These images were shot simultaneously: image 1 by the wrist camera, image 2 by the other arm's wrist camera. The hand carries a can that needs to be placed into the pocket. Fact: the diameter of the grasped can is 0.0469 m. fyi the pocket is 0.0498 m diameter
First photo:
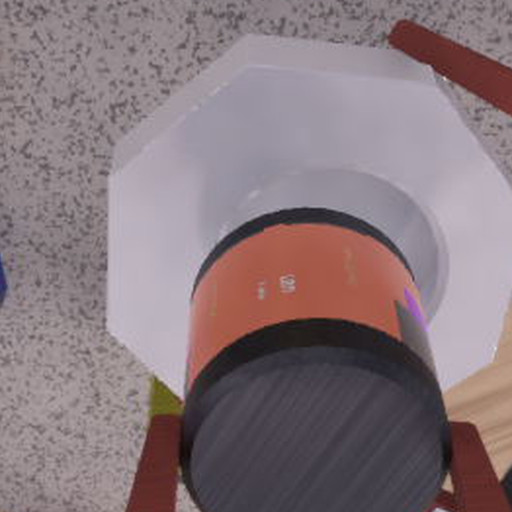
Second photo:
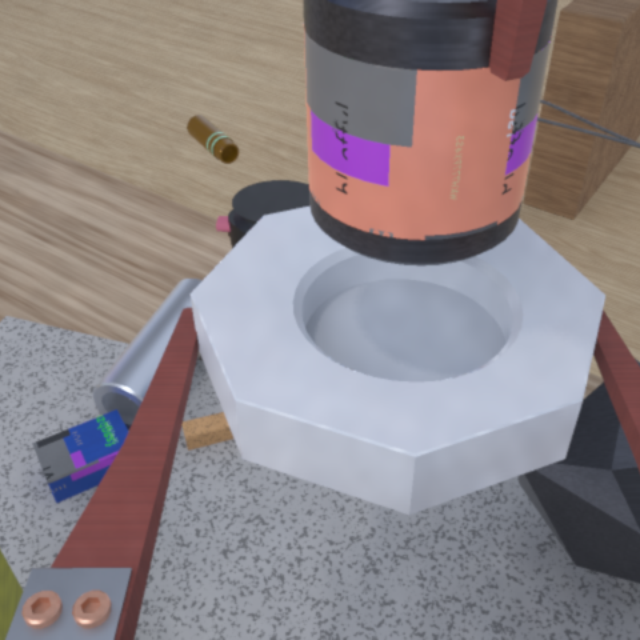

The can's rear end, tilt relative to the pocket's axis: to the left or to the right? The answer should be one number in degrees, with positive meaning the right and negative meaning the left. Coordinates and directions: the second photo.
-0.3
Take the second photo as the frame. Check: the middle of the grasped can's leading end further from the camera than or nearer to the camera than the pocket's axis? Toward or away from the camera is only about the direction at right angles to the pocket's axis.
further
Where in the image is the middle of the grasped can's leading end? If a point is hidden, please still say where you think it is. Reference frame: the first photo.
(304, 305)
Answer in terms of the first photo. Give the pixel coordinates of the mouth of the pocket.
(329, 276)
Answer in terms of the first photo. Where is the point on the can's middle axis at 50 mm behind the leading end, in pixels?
(316, 461)
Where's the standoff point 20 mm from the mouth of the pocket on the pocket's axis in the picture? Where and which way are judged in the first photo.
(335, 324)
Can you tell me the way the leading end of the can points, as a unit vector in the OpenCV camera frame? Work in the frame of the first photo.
[-0.04, -0.62, 0.79]
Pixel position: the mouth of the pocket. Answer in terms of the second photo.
(407, 301)
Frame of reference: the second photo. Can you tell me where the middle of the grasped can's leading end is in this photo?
(413, 210)
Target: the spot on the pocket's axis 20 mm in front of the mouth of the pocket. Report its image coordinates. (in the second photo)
(412, 229)
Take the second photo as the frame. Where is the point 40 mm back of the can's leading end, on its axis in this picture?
(426, 30)
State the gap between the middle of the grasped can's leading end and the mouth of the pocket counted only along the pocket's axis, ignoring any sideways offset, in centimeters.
2.00 cm
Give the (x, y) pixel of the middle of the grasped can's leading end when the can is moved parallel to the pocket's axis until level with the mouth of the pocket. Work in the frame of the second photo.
(407, 281)
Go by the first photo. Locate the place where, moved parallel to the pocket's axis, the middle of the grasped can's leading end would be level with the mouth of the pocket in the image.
(300, 258)
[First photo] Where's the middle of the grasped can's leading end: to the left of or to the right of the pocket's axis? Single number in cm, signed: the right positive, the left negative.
-0.62
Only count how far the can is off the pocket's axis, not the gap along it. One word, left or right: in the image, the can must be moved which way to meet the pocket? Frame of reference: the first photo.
right
